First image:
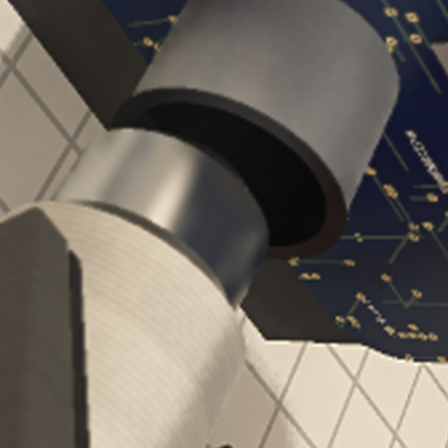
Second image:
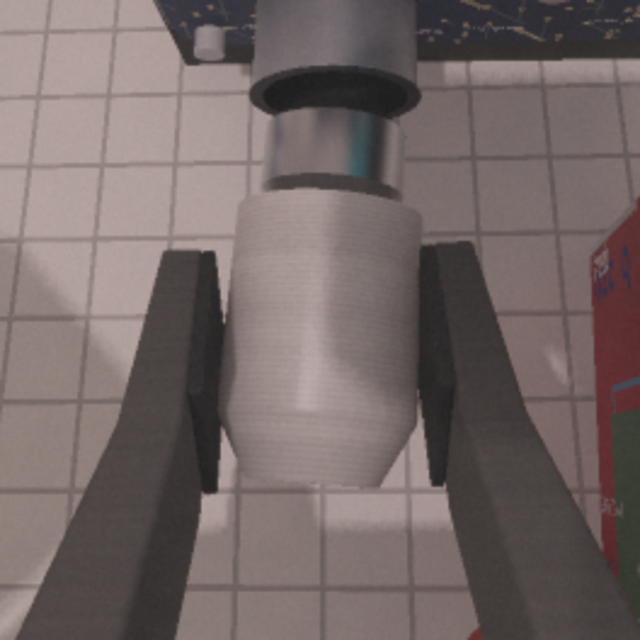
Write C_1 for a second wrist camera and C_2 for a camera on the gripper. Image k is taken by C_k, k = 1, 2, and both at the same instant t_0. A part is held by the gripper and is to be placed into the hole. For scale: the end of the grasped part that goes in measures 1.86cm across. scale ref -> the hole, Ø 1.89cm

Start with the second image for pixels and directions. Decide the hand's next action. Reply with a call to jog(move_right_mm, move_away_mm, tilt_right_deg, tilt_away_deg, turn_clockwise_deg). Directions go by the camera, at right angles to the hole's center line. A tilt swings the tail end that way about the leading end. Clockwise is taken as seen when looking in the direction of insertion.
jog(-0.3, -4.5, 3, 1, 0)
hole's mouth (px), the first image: (225,176)
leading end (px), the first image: (184,183)
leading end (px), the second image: (337,113)
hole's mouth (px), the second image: (335,97)
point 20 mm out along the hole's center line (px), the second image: (333,252)
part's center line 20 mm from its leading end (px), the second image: (326,262)
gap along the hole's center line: 0.6 mm
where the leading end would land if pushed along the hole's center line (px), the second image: (337,109)
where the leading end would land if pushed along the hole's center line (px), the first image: (186,178)
